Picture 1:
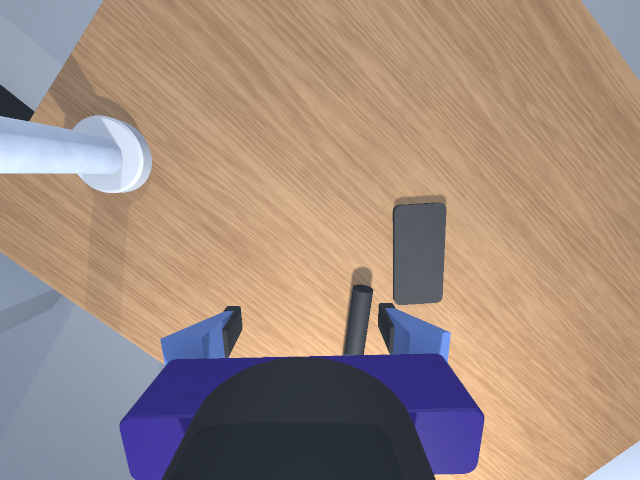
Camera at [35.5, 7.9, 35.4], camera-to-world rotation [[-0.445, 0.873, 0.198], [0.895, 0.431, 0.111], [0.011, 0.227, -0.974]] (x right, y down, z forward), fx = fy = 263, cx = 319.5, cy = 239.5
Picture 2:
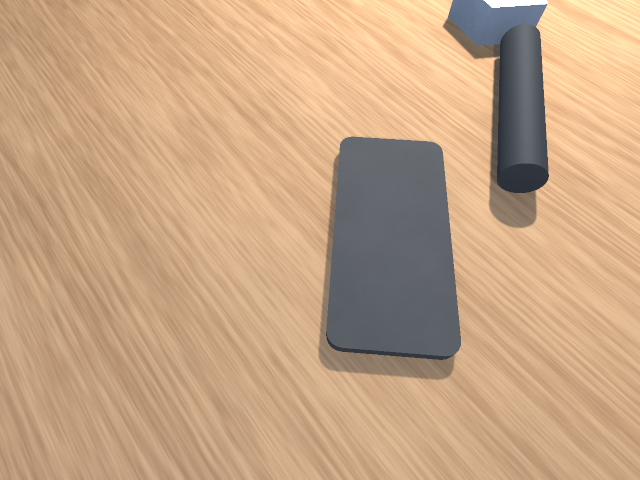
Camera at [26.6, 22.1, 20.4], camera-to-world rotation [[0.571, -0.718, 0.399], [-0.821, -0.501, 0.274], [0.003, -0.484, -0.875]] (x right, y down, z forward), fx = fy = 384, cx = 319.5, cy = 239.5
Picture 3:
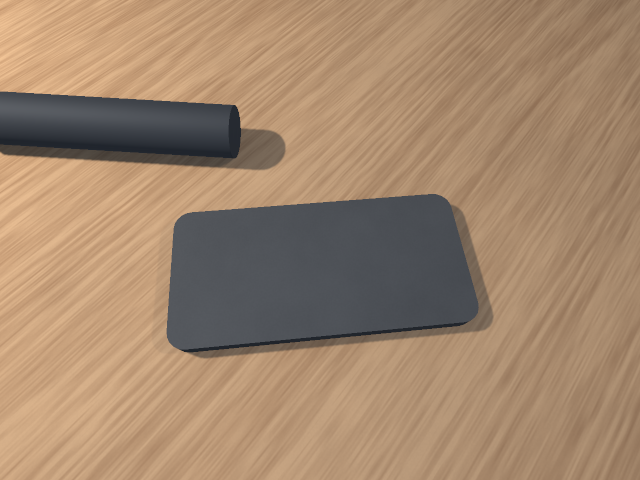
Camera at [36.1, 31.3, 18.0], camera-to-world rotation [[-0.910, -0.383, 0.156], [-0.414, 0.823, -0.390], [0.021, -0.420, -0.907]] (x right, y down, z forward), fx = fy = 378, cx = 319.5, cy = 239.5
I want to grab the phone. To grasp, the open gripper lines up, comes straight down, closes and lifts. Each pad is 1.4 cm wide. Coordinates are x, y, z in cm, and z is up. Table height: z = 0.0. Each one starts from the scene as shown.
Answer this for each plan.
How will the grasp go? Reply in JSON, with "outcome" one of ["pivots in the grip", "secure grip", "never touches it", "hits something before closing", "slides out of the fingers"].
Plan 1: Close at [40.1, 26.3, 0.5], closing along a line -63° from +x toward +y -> {"outcome": "secure grip"}
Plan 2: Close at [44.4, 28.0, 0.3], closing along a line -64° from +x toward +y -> {"outcome": "secure grip"}
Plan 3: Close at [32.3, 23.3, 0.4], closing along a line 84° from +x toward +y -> {"outcome": "slides out of the fingers"}
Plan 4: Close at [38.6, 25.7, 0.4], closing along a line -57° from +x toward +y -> {"outcome": "secure grip"}
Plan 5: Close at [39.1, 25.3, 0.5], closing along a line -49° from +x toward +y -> {"outcome": "secure grip"}
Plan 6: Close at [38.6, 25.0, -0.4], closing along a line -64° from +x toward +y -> {"outcome": "hits something before closing"}
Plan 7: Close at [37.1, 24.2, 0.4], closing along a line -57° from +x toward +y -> {"outcome": "secure grip"}
